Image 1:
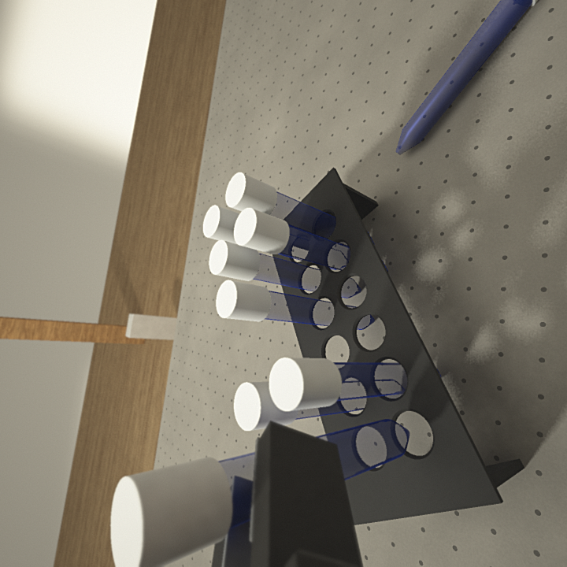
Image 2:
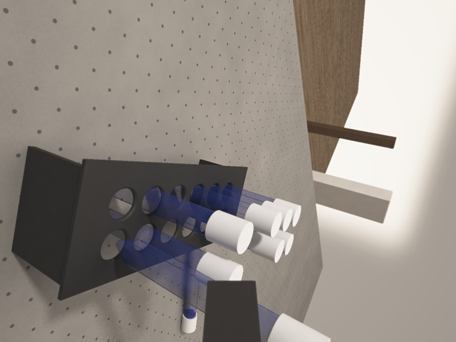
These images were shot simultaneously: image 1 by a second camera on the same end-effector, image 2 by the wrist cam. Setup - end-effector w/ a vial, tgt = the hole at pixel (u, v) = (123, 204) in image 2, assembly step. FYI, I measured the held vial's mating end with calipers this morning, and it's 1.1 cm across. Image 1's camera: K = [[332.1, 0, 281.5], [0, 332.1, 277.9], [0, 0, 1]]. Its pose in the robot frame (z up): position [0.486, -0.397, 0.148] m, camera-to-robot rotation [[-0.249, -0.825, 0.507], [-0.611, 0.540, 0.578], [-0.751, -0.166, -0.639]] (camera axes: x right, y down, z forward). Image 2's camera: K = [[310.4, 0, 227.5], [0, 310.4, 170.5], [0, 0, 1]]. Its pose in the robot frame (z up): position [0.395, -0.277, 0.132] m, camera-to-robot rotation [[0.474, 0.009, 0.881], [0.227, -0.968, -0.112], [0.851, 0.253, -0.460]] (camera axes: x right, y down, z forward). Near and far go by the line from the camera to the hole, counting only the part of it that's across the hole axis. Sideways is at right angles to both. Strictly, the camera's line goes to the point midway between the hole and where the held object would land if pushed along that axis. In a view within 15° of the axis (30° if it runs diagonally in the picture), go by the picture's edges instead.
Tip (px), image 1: (405, 433)
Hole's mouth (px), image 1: (368, 447)
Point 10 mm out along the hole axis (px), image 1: (351, 451)
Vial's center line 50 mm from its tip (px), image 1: (299, 468)
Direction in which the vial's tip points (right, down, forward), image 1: [0.73, 0.15, 0.67]
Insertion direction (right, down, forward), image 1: [0.75, 0.17, 0.64]
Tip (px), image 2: (118, 243)
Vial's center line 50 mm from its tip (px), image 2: (214, 299)
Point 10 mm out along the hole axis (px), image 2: (141, 212)
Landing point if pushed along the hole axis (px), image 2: (117, 242)
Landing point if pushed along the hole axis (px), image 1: (407, 432)
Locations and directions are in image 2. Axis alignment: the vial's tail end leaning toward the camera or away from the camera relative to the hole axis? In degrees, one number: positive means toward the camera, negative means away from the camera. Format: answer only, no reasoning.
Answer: 1
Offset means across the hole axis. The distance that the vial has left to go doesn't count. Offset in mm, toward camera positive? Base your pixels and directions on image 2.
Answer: -8.0 mm
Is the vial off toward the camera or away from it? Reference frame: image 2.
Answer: away
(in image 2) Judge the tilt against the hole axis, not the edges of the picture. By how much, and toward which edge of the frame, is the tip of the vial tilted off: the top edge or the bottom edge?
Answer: 2° toward the top edge
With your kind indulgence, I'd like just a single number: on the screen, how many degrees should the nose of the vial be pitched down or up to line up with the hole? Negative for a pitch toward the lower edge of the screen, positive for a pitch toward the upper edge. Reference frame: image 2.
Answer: -2°
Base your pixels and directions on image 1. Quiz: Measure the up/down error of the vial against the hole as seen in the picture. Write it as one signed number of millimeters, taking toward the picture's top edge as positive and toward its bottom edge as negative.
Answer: +1.2 mm
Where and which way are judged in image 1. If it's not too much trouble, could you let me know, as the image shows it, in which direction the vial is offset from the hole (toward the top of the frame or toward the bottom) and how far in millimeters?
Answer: Toward the top of the frame, 1.2 mm
